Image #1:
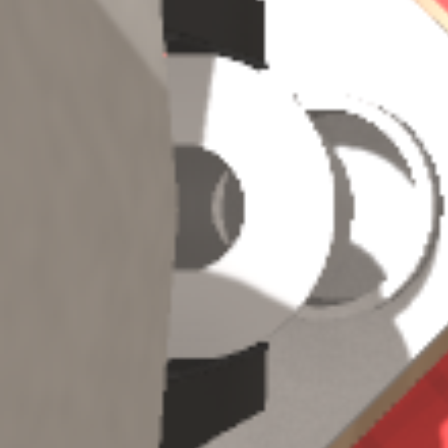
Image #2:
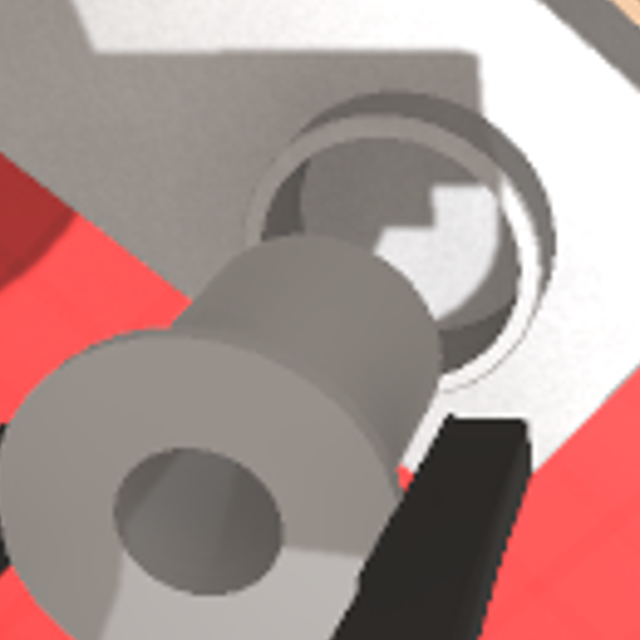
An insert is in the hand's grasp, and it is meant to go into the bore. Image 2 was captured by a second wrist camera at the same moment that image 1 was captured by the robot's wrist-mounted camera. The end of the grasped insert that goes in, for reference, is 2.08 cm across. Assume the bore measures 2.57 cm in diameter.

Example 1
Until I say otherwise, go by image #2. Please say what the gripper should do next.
It's lined up and straight, so push it straight in.
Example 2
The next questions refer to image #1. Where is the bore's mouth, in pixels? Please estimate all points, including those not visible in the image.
(318, 207)
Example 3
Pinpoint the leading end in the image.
(262, 207)
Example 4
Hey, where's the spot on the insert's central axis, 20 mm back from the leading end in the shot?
(217, 207)
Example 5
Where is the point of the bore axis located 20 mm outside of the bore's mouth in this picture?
(286, 207)
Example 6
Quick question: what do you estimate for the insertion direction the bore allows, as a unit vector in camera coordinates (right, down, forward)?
[0.25, -0.08, 0.96]
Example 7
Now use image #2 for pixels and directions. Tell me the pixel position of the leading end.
(320, 349)
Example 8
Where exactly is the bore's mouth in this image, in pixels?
(391, 262)
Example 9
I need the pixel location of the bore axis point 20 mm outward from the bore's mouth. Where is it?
(340, 337)
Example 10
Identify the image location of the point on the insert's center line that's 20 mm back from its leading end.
(250, 449)
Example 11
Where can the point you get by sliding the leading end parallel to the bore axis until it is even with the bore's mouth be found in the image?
(389, 249)
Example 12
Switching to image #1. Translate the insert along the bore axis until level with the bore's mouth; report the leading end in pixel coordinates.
(308, 207)
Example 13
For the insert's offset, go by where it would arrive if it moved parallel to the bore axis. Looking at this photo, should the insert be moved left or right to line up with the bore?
It should be moved right.
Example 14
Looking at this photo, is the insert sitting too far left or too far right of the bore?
It's sitting too far left.
